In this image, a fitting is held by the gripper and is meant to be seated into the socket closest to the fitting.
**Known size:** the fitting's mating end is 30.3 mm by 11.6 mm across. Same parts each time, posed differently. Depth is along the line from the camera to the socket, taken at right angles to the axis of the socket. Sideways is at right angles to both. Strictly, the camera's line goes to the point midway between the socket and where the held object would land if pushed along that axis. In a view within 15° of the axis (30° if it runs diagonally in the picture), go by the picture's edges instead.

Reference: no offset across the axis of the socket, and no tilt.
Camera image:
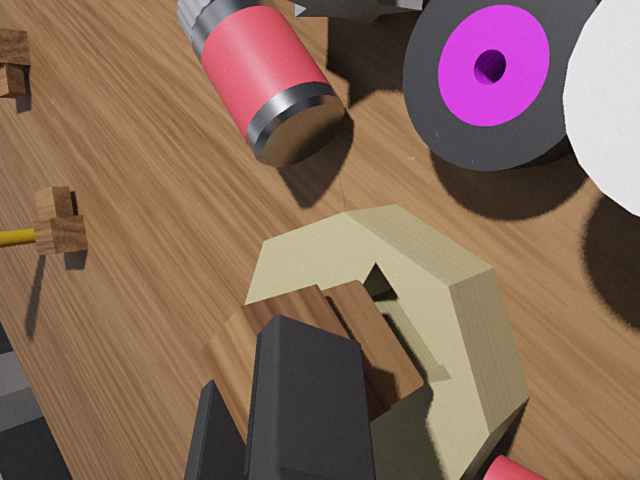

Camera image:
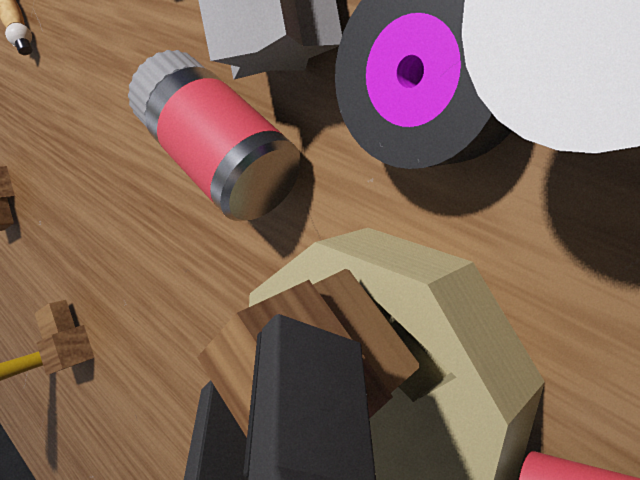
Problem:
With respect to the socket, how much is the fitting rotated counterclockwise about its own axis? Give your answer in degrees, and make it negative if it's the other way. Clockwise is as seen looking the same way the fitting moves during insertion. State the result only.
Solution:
-15
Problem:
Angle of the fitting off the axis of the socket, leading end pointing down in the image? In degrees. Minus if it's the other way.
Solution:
-4
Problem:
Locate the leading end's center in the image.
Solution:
x=370, y=325
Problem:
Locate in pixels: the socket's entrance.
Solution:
x=389, y=346
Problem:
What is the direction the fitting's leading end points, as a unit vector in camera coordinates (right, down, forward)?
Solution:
[0.62, -0.24, 0.75]

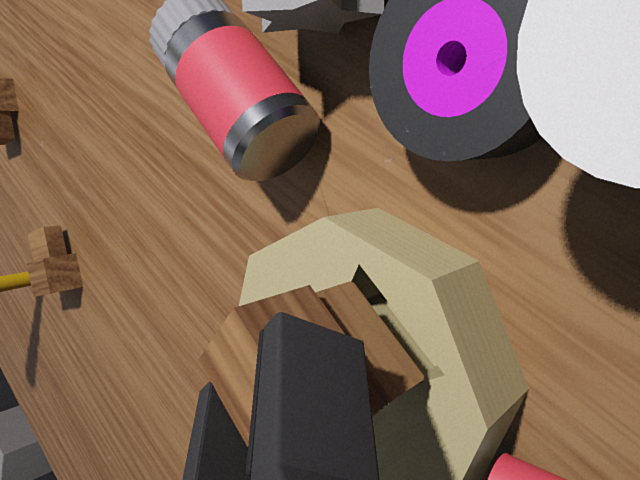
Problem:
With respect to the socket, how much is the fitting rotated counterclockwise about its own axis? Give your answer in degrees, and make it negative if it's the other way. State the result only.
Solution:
0
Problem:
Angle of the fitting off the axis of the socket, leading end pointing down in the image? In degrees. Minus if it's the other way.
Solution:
0
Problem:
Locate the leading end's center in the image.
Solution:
x=375, y=339
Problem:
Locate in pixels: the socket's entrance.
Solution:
x=382, y=333
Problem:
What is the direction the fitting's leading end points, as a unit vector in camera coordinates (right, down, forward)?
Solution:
[0.67, -0.14, 0.73]

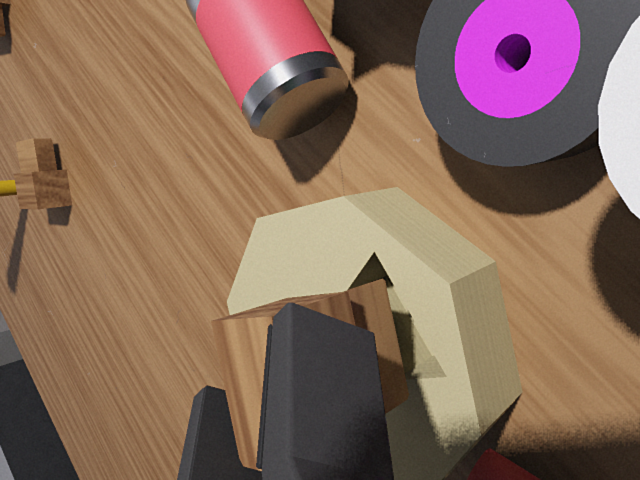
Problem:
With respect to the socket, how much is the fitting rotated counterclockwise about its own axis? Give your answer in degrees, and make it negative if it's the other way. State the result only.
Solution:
-21
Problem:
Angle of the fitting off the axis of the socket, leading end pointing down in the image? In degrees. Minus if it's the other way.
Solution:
+2
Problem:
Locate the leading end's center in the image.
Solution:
x=379, y=337
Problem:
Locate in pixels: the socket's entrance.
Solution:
x=388, y=324
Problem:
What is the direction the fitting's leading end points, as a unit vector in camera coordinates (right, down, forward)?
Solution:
[0.68, -0.14, 0.72]
